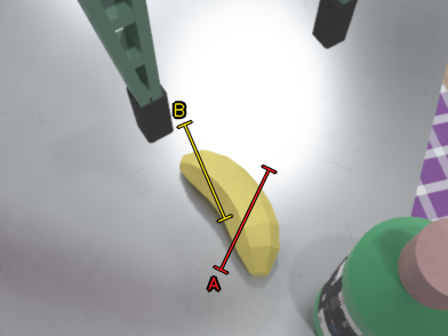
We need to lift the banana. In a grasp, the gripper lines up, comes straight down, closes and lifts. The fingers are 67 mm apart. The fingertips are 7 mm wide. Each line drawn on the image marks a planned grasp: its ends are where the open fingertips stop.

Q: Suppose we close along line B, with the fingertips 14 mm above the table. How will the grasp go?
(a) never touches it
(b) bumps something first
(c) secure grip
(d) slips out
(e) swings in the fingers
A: b
